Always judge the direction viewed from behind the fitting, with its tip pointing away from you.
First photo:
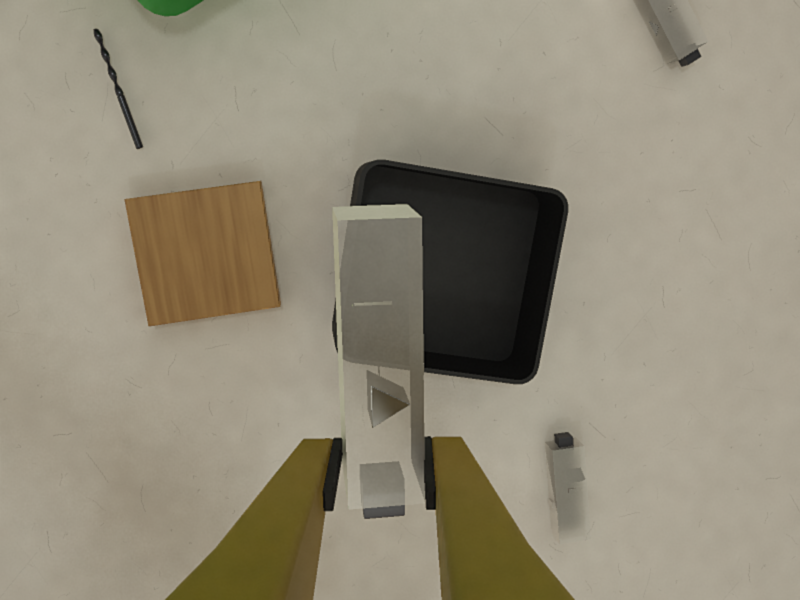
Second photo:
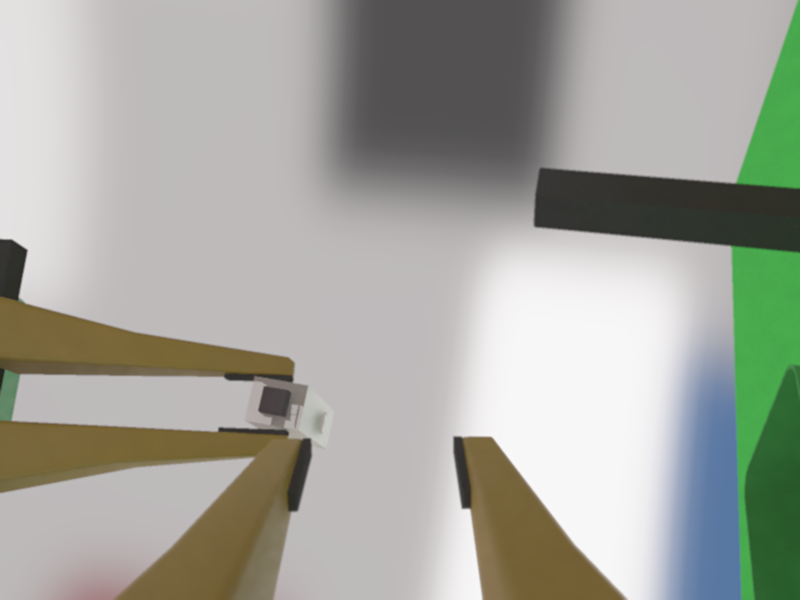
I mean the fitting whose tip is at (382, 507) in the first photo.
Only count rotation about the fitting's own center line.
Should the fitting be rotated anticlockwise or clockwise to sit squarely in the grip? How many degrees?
7.7° clockwise
